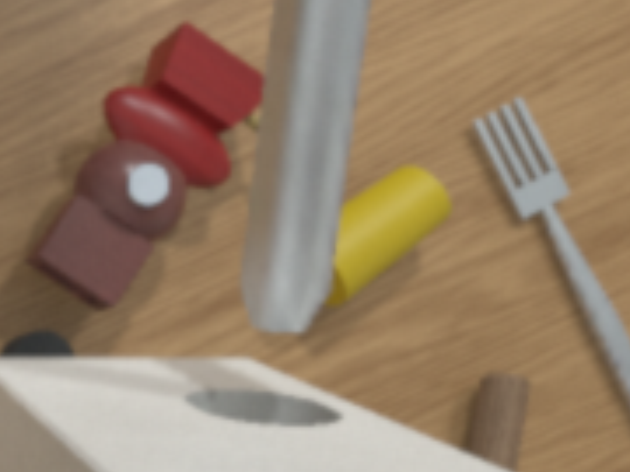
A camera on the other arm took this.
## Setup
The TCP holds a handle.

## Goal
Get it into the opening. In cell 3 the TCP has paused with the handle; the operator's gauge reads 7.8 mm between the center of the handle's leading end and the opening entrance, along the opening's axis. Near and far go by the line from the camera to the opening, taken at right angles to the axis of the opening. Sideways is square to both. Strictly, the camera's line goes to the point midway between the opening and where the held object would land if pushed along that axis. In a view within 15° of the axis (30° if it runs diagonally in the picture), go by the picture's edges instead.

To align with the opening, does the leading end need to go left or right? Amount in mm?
left, 1 mm

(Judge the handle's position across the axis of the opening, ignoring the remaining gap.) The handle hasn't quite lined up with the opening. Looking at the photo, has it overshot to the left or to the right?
It has overshot to the right.

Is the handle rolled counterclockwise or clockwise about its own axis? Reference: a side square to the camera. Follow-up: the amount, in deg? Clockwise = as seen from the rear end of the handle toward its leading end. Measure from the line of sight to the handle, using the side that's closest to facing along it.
counterclockwise, 26°

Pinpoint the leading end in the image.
x=278, y=327

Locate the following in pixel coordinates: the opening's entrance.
x=260, y=406

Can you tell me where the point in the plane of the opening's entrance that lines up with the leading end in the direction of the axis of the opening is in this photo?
x=268, y=404

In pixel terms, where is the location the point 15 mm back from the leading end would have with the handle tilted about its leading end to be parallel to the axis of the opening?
x=298, y=172
